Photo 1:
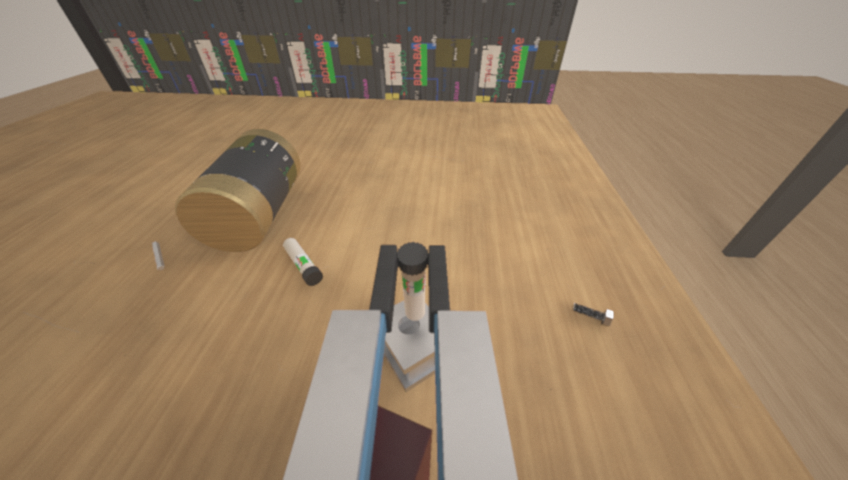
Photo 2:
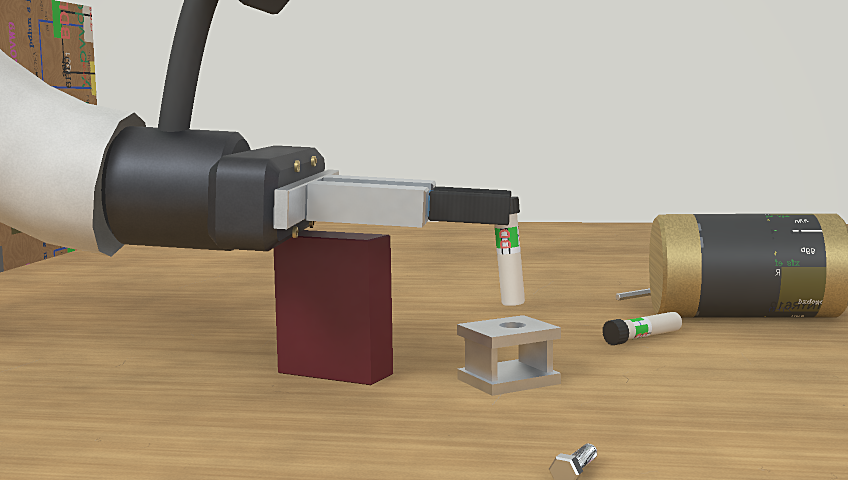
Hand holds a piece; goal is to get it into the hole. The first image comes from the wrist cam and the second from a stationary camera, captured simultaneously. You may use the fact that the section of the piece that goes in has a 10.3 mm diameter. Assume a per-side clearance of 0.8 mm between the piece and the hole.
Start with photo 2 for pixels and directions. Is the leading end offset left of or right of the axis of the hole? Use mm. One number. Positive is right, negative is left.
0

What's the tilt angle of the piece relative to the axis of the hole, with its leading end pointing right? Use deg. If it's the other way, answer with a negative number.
5

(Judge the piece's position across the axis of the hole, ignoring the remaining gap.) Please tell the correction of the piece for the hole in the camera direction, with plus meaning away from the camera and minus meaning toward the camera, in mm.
+4 mm

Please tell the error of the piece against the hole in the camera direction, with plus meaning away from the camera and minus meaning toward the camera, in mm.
-4 mm
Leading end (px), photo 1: (415, 312)
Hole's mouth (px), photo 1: (408, 324)
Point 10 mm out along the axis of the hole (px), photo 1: (408, 313)
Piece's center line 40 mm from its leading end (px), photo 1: (413, 263)
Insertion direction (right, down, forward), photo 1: [0.00, 0.75, 0.67]
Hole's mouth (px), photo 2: (512, 325)
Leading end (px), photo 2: (513, 303)
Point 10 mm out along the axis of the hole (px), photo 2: (512, 303)
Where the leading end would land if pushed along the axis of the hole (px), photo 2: (513, 326)
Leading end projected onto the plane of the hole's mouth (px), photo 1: (415, 324)

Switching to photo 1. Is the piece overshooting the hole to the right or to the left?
right

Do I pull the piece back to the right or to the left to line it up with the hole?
left
